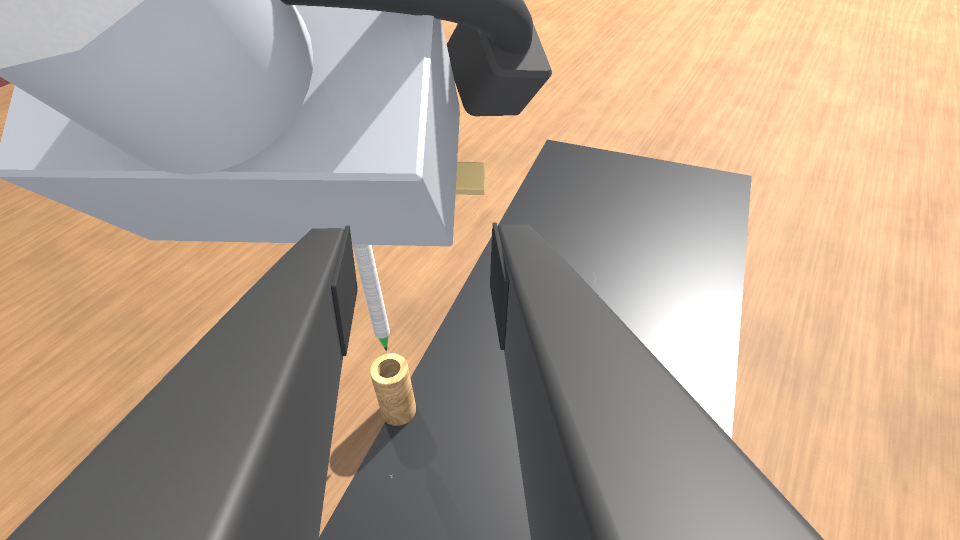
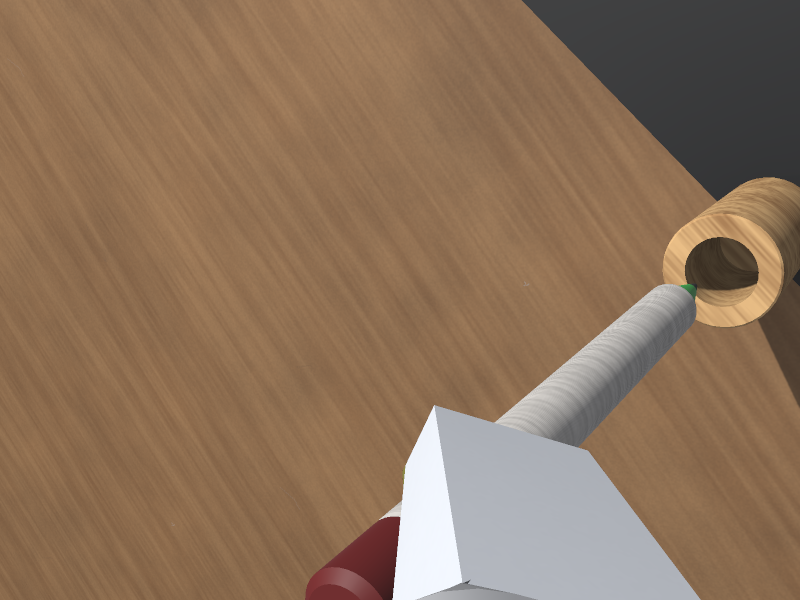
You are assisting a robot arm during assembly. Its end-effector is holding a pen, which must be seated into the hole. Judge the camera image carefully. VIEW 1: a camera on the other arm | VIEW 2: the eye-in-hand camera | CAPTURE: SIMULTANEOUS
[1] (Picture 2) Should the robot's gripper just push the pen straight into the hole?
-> Yes. It's lined up and straight, so guide it straight in.
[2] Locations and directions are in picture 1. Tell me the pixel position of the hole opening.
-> (388, 368)
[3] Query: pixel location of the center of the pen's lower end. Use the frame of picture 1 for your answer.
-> (386, 350)
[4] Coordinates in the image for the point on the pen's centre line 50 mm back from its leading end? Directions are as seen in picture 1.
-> (372, 292)
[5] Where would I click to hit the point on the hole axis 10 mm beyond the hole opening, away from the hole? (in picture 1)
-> (386, 358)
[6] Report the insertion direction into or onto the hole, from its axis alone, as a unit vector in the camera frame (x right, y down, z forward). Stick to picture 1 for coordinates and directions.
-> [0.03, 0.72, 0.70]
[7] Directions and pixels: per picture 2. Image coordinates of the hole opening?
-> (721, 272)
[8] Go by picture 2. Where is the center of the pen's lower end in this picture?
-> (694, 285)
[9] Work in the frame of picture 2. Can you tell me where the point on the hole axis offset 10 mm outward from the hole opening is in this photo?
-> (708, 284)
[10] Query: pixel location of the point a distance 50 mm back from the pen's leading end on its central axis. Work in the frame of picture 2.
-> (604, 371)
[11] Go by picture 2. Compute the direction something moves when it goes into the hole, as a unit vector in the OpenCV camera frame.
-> [0.51, -0.26, 0.82]
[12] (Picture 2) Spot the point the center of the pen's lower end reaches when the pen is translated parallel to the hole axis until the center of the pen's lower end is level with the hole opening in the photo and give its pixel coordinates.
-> (715, 265)
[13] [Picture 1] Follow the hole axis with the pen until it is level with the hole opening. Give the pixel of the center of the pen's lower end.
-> (390, 366)
